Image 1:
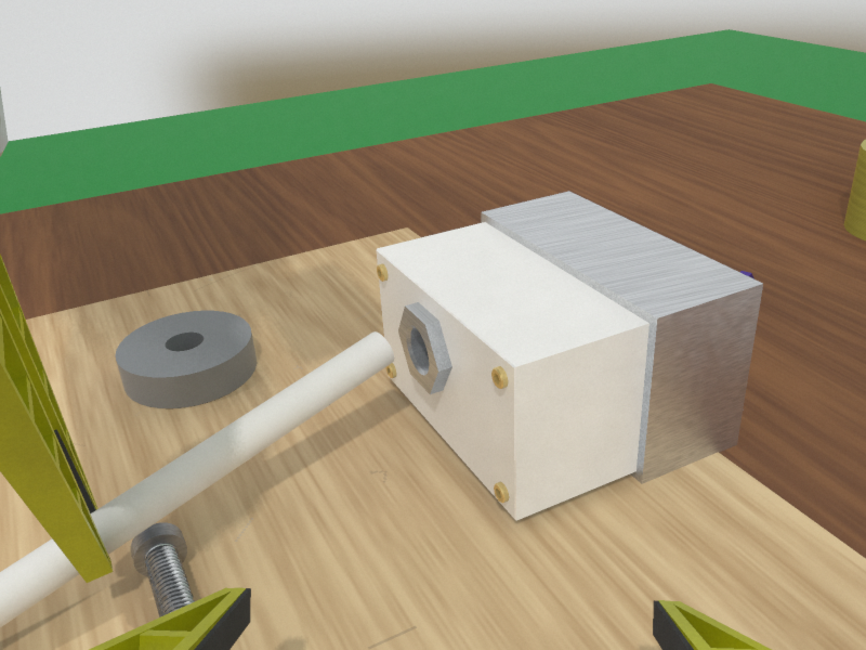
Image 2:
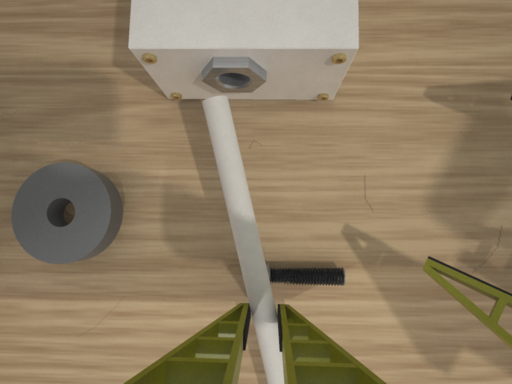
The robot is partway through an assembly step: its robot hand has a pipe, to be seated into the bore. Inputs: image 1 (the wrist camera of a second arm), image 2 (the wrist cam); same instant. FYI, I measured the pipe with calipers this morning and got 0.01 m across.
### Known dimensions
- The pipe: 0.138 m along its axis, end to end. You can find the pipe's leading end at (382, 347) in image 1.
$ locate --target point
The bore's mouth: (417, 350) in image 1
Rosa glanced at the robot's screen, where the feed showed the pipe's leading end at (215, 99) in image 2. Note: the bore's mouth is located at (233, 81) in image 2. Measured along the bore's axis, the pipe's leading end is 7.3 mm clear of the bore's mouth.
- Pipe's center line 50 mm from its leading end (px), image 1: (228, 449)
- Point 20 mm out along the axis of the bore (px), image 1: (349, 370)
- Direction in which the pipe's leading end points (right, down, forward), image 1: [0.74, -0.49, 0.46]
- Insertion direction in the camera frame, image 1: [0.89, -0.26, 0.37]
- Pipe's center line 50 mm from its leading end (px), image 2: (243, 224)
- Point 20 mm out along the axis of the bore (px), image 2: (232, 131)
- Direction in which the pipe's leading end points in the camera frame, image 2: [-0.22, -0.97, -0.06]
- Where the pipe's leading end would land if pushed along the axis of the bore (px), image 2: (215, 81)
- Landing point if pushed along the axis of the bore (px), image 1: (406, 340)

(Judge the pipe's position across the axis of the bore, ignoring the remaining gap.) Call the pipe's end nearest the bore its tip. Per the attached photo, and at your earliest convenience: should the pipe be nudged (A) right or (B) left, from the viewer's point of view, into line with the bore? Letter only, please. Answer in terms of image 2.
A

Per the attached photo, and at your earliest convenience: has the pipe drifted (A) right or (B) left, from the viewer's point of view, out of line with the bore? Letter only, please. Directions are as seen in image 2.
B

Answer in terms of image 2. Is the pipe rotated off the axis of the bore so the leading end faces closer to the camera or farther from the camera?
Closer

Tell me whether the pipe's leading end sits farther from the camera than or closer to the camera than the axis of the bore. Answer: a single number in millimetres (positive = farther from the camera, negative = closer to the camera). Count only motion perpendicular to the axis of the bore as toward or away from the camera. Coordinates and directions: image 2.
1.4

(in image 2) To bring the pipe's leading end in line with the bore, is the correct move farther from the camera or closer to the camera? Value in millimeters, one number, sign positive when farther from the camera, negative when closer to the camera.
-1.4

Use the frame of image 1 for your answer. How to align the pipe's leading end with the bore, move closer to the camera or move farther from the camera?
Closer

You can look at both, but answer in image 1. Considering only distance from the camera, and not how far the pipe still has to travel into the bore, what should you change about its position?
Move it closer to the camera
